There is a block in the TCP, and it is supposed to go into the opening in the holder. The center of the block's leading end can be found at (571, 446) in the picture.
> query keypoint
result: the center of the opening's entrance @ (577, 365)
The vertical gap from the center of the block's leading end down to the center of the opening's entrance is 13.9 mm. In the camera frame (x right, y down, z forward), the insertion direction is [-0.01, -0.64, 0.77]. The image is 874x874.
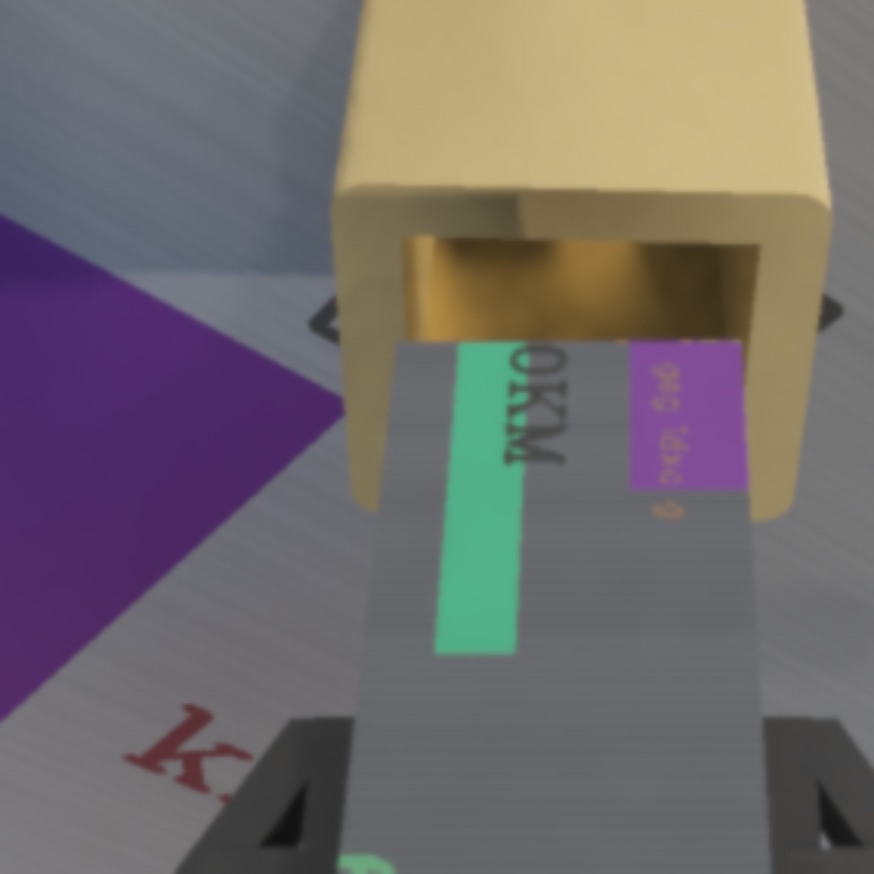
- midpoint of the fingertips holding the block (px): (565, 733)
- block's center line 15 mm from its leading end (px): (566, 649)
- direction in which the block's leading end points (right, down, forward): [0.00, -0.68, 0.73]
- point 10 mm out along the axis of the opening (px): (576, 472)
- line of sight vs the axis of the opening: 46°
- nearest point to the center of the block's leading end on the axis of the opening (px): (575, 518)
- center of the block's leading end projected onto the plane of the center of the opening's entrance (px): (573, 294)
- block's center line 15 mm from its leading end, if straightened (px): (568, 641)

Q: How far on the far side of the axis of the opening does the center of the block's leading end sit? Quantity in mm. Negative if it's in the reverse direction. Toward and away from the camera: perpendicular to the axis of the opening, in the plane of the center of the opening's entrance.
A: -7.1

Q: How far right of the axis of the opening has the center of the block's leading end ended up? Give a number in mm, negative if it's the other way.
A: -0.3

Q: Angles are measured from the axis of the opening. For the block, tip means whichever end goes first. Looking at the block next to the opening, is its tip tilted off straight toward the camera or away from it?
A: Its tip is tilted off toward the camera.

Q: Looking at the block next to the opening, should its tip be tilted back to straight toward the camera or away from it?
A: Its tip should be tilted back away from the camera.

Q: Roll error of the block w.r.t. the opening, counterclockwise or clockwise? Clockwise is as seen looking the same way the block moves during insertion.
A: counterclockwise

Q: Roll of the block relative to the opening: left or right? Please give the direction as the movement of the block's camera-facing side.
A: left
